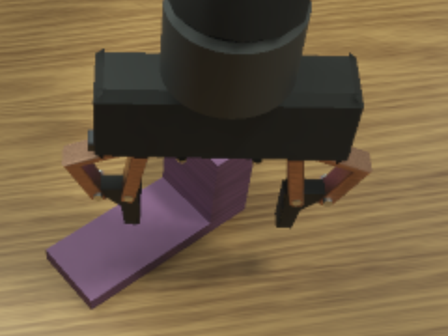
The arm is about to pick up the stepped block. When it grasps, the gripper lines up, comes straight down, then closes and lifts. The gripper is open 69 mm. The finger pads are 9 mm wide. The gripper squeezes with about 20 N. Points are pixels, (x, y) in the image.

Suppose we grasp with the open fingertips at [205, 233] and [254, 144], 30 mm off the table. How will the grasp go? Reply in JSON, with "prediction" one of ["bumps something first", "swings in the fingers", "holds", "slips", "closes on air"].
{"prediction": "slips"}
